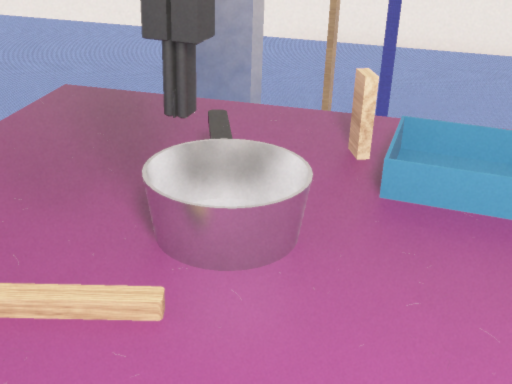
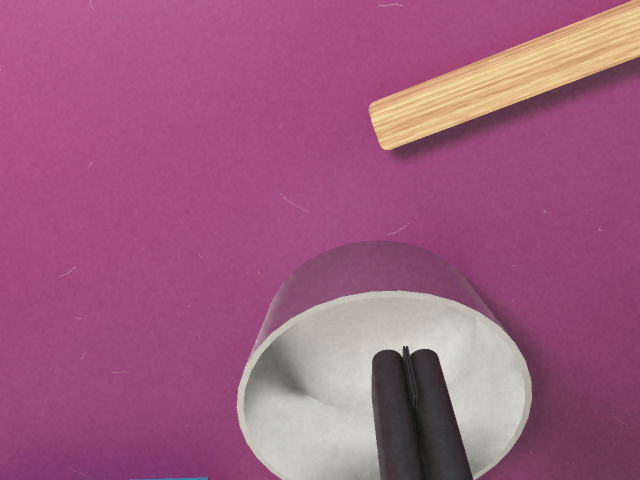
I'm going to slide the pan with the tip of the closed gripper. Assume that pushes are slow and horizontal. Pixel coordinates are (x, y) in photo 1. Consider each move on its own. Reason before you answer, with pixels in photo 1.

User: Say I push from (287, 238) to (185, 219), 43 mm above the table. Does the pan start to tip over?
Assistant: Center of mass: (227, 206)
The push is 43 mm up, and the edge of the base is 63 mm past the center of mass.
Tipping takes table friction over about 1.5, and most tables have less.
Answer: No

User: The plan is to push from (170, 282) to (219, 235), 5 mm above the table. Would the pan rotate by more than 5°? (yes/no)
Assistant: Center of mass: (227, 206)
Looking along the push, its line passes 3 mm right of the center of mass.
That leaves almost no lever to turn it.
Answer: no

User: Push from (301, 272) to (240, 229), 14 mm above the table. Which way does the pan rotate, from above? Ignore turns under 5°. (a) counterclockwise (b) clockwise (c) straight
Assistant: Center of mass: (227, 206)
Looking along the push, its line passes 3 mm left of the center of mass.
That leaves almost no lever to turn it.
Answer: c
